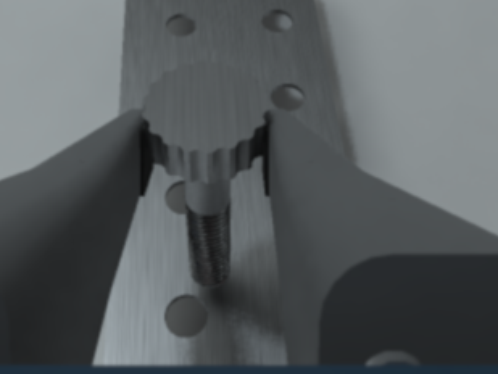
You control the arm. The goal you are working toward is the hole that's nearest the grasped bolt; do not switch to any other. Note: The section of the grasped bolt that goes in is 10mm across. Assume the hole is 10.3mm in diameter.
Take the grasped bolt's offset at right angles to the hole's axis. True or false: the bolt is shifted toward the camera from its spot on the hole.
False
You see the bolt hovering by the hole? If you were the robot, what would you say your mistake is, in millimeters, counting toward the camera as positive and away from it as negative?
-7 mm
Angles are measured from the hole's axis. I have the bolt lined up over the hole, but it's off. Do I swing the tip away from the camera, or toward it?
Away from the camera.
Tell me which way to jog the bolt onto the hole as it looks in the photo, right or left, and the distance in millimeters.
Left, 7 millimeters
